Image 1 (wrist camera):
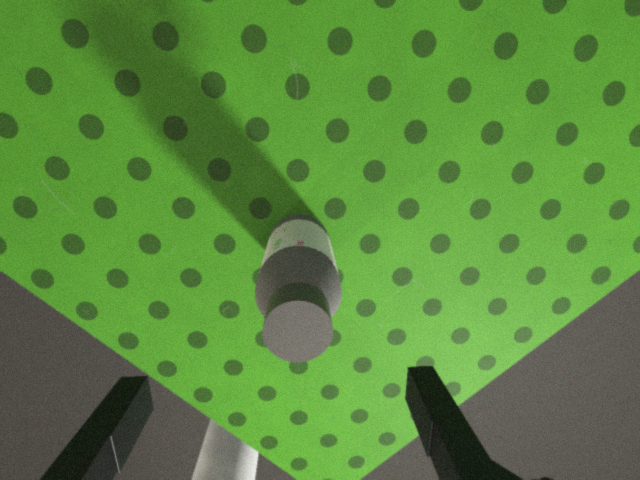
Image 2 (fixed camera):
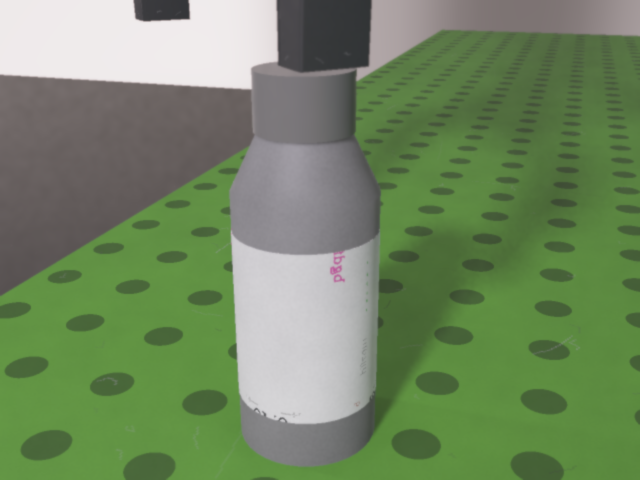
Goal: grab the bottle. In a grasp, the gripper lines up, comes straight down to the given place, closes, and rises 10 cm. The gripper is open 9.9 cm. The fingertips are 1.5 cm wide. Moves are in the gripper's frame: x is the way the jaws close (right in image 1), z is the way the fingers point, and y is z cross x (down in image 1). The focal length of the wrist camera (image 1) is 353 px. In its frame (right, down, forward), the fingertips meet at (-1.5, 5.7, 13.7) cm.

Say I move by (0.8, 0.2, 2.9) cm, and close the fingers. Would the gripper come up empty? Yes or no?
Yes
